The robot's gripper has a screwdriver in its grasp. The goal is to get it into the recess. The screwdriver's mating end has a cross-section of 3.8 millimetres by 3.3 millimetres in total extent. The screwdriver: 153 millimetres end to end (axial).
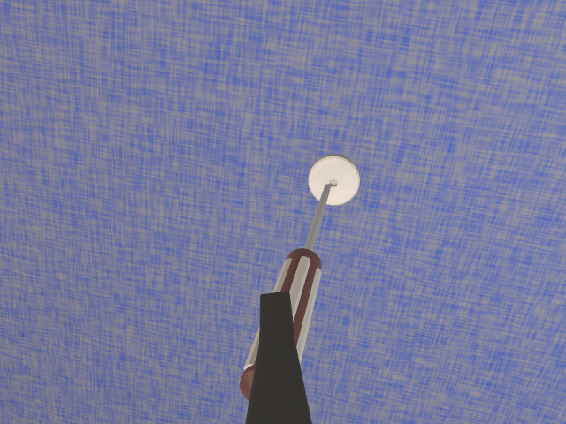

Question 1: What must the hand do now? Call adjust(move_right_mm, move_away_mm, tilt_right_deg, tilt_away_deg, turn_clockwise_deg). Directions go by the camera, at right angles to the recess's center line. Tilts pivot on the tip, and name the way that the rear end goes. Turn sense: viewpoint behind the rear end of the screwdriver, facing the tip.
adjust(2.8, -1.9, 2, -5, -18)

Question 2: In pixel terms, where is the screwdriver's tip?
(327, 186)

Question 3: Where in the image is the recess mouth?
(333, 183)

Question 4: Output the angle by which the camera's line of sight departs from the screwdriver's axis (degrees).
23

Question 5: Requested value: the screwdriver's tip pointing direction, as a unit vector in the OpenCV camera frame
[0.20, -0.42, 0.89]

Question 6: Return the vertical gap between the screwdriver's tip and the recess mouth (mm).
1.3

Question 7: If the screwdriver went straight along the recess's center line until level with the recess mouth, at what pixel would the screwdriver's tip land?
(327, 185)

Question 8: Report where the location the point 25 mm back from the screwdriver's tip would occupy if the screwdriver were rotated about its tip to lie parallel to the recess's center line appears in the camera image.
(324, 200)
